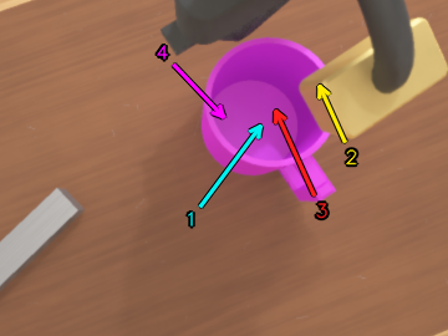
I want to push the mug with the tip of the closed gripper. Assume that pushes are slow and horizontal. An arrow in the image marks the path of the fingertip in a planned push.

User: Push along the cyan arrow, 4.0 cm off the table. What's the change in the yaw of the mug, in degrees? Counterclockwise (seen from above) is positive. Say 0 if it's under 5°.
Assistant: 0
